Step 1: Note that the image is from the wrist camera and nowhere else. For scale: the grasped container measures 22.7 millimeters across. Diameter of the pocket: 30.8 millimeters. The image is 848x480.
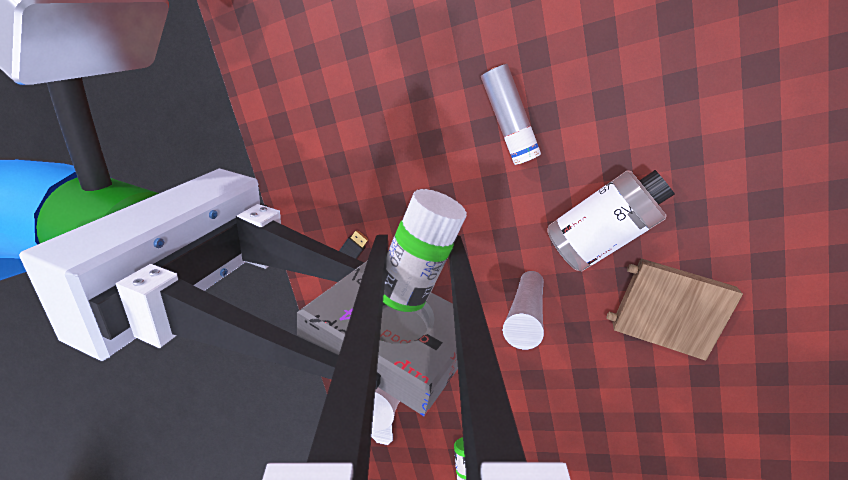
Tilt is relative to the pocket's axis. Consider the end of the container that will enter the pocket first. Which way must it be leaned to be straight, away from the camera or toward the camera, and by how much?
Away from the camera, 5°

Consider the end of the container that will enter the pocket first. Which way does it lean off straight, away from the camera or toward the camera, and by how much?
Toward the camera, 5°

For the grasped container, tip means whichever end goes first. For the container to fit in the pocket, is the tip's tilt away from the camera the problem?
No

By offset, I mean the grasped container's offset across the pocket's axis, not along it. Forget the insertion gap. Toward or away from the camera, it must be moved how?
Away from the camera

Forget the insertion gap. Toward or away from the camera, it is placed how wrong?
Too much toward the camera

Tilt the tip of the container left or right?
Right

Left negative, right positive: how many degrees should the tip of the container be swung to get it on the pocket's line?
12°
